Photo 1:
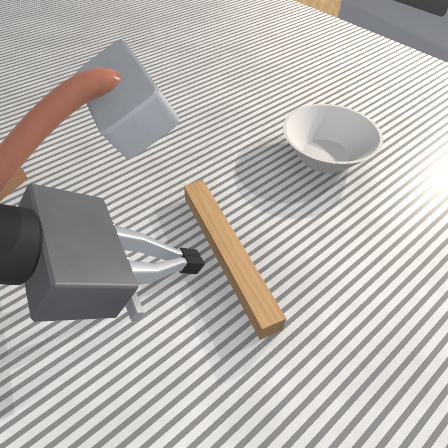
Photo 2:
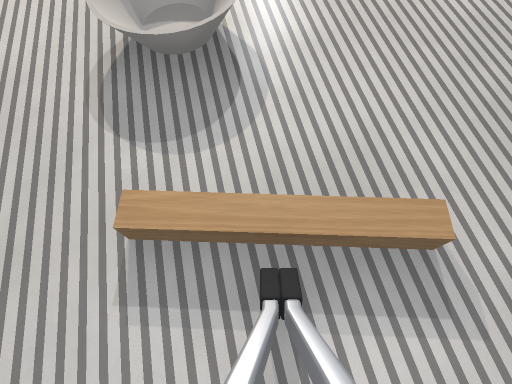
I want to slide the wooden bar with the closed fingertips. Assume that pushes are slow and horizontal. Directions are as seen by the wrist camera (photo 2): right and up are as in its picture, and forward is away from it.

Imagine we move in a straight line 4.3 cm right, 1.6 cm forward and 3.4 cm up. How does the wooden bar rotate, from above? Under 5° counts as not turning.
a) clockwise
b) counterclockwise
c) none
b
